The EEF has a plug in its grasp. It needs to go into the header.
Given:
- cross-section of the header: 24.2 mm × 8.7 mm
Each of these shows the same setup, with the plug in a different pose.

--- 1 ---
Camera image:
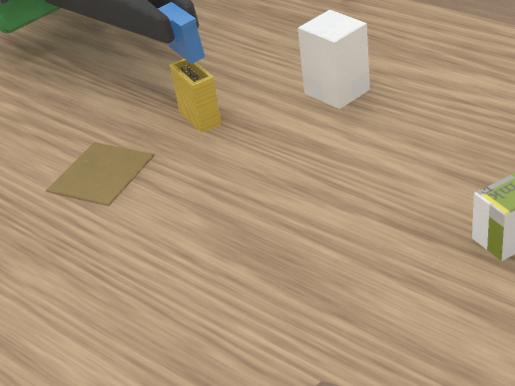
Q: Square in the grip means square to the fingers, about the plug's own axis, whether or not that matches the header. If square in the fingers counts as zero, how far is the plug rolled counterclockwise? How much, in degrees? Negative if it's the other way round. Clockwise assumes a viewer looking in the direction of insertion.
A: 0
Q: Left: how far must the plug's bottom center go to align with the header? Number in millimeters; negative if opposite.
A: -0.3
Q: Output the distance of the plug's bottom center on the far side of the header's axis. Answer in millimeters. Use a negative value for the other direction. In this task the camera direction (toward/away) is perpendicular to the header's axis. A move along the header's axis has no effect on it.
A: 2.1
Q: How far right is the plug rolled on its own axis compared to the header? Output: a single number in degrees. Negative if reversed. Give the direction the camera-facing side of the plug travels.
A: 3
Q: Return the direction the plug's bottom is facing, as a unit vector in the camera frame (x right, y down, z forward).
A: [0.19, 0.71, 0.68]
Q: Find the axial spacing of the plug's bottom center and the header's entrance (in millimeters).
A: 9.5 mm

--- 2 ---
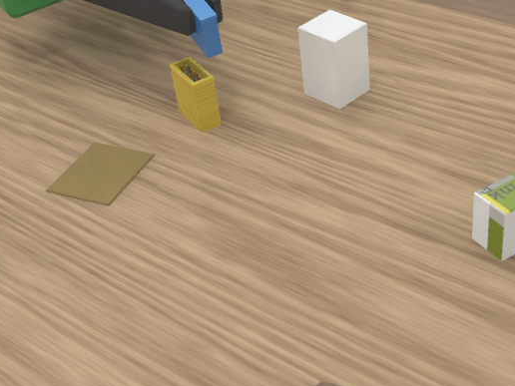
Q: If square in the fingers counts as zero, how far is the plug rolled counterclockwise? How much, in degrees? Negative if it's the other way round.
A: -9
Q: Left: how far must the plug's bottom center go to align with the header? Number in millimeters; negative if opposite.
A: 10.4
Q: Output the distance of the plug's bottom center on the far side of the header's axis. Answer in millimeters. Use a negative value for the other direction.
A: 0.2
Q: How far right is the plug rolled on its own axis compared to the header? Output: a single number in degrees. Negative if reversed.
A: -6
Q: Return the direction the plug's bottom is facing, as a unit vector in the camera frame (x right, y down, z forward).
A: [0.12, 0.68, 0.72]
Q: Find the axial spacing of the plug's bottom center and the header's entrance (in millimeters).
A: 13.0 mm
